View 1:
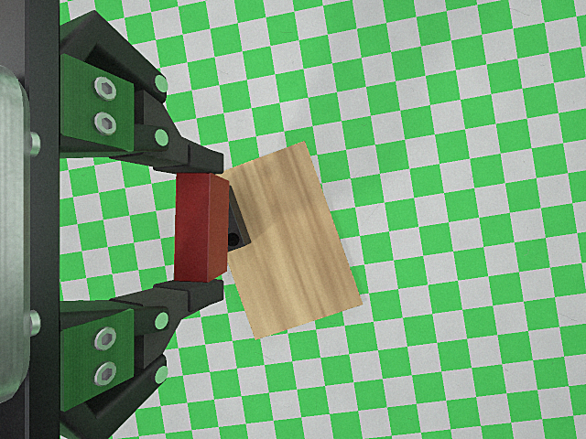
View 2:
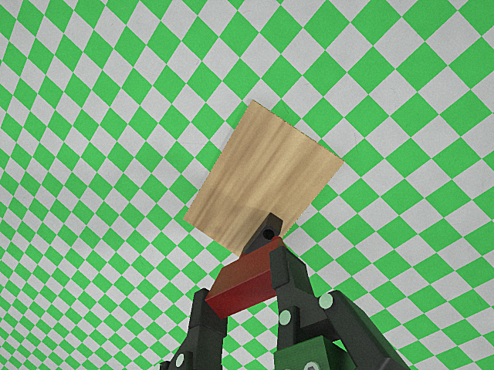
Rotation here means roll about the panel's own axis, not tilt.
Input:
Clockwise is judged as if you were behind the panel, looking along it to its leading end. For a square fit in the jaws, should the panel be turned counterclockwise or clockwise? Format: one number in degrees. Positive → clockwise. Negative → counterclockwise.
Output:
-1.4
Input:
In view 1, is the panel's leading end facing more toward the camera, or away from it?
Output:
Away
